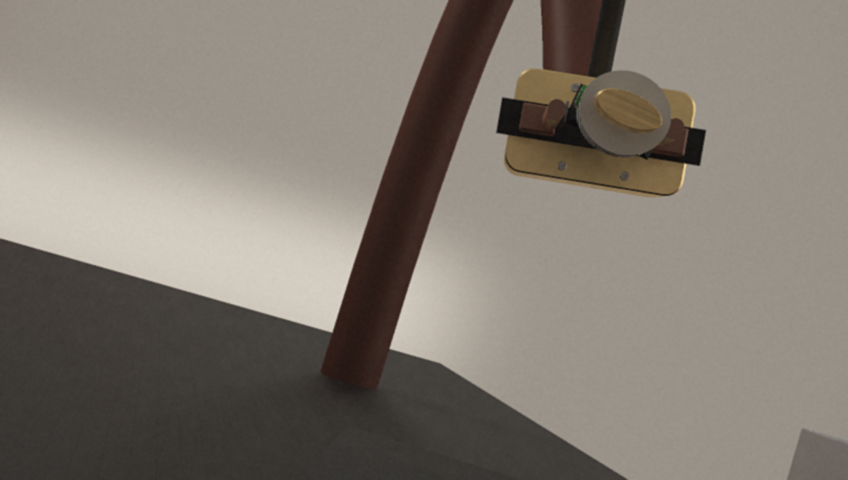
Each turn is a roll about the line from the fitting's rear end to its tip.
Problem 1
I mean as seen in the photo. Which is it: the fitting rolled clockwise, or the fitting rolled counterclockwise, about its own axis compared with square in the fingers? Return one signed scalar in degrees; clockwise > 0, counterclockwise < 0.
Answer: 16

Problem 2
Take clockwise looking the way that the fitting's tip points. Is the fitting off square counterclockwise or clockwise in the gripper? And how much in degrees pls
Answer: counterclockwise, 16°

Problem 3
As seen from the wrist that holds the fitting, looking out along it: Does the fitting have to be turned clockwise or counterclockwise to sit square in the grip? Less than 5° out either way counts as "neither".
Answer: clockwise
